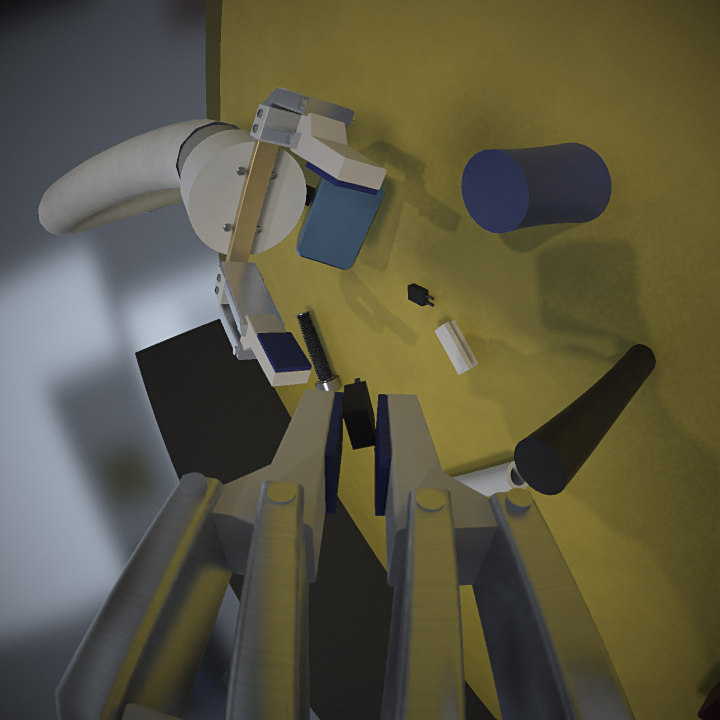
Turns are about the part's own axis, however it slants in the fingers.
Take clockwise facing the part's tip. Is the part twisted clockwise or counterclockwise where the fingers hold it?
Clockwise
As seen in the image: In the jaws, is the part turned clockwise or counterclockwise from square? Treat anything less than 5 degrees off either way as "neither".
Counterclockwise
